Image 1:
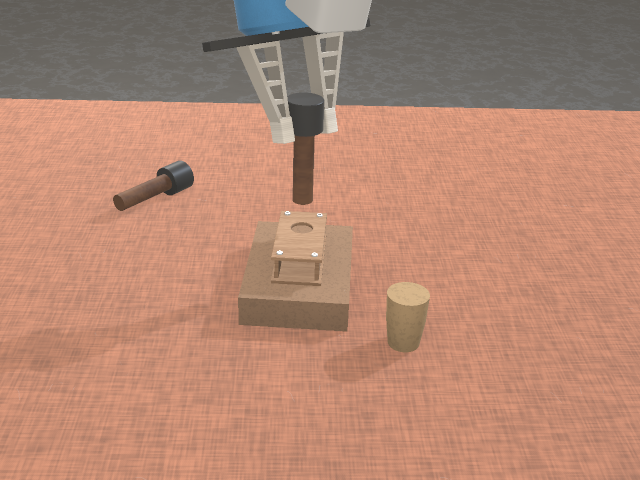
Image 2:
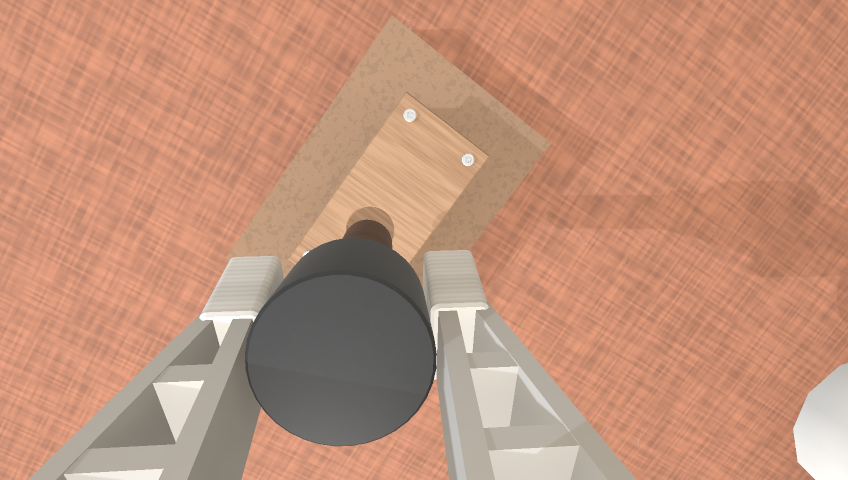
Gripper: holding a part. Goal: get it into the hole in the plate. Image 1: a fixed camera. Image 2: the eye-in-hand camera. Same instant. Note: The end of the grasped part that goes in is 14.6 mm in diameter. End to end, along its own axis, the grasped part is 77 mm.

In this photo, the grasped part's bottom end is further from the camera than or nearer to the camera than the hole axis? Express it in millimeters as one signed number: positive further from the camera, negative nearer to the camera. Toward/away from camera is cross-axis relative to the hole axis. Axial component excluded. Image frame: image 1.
0.0
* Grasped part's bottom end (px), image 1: (302, 200)
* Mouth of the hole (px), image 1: (301, 227)
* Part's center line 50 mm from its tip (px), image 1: (304, 135)
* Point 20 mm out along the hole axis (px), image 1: (302, 203)
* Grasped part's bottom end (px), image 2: (367, 243)
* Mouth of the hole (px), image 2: (370, 230)
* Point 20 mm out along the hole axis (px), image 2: (368, 242)
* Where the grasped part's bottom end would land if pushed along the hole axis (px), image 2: (370, 229)
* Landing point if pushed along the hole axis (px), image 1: (302, 227)
